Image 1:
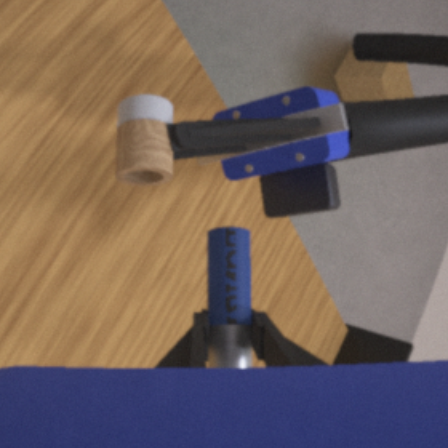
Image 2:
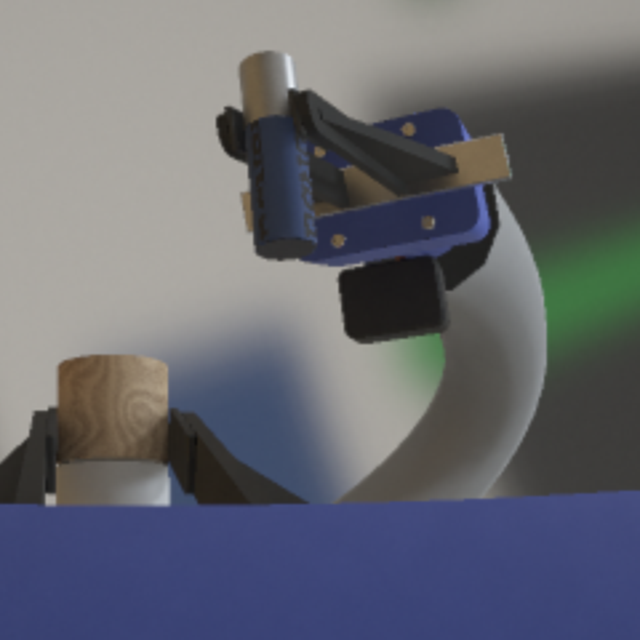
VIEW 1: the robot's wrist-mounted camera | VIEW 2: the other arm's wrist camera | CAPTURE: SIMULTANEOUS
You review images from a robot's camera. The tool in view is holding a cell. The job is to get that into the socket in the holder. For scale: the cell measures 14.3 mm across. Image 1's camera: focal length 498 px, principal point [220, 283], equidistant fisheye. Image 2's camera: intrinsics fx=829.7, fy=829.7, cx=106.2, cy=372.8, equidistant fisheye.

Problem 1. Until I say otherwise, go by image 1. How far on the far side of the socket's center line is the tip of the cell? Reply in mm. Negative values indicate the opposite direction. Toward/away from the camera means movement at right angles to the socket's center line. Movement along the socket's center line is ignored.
-25.0
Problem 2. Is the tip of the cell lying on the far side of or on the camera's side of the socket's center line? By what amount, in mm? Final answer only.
25.0 mm to the camera's side
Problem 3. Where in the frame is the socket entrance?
[143, 177]
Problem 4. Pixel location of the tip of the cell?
[228, 231]
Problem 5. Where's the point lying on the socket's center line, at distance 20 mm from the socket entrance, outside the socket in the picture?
[143, 226]
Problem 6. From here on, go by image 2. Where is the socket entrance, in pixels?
[112, 367]
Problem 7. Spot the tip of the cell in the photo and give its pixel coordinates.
[286, 250]
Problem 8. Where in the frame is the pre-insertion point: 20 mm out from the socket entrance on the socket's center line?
[112, 276]
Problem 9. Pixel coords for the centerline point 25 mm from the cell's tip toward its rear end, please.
[276, 152]
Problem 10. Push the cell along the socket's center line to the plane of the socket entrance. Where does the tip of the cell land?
[293, 372]
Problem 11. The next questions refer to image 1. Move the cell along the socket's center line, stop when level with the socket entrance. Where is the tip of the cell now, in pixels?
[226, 152]
